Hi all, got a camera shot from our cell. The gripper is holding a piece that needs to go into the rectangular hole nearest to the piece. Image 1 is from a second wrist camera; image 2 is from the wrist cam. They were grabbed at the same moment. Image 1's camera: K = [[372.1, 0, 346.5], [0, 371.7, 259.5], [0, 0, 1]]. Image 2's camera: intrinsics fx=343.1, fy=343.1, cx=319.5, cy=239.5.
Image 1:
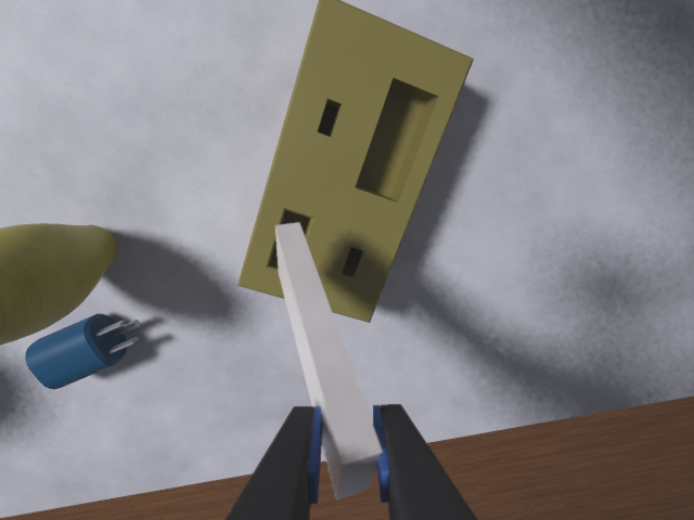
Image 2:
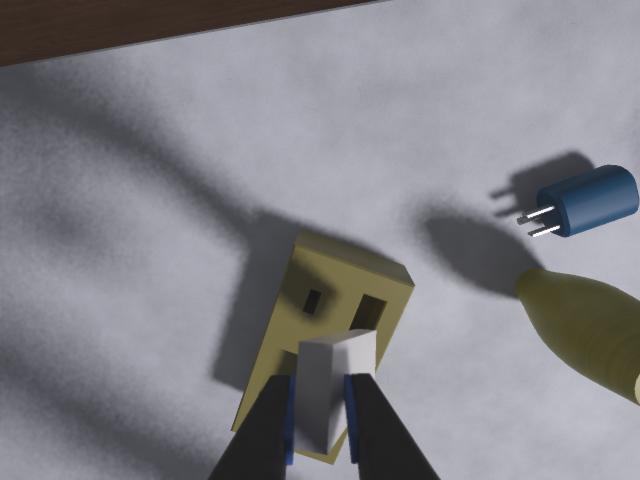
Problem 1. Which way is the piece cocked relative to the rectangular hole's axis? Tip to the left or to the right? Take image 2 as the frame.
Right
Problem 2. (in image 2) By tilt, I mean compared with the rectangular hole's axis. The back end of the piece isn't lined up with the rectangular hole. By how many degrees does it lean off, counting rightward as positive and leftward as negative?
-9.3°
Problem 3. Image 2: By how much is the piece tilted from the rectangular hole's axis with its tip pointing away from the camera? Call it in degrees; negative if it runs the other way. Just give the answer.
27.9
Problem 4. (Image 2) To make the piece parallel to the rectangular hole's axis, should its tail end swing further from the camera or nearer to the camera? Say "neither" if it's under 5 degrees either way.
Further
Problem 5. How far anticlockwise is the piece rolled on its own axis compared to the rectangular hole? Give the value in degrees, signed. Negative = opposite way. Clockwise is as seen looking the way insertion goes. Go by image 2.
20.1
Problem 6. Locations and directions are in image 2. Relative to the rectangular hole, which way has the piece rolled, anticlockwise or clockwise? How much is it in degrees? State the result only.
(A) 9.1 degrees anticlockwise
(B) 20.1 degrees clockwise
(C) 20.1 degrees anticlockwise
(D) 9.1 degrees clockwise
C
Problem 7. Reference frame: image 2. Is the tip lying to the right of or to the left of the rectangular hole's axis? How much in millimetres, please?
2.1 mm left
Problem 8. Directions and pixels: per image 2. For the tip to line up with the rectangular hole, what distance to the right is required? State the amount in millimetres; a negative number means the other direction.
2.1
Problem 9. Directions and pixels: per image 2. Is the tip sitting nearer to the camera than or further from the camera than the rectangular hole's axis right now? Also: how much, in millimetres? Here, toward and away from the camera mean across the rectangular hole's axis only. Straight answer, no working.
4.7 mm further
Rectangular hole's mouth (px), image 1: (289, 243)
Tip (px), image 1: (288, 249)
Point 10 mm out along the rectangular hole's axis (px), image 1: (288, 248)
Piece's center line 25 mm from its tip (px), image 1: (300, 290)
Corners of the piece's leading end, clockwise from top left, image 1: (275, 225), (299, 222), (300, 270), (278, 273)
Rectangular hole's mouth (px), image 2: (365, 320)
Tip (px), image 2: (365, 356)
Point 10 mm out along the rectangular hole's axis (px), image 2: (366, 328)
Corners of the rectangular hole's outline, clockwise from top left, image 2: (363, 294), (385, 302), (366, 345), (345, 338)
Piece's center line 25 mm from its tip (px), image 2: (357, 362)
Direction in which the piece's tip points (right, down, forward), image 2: [0.28, 0.21, 0.94]
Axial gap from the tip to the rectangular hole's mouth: 30.6 mm
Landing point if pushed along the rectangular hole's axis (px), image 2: (362, 327)
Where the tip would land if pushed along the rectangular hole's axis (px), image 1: (292, 233)
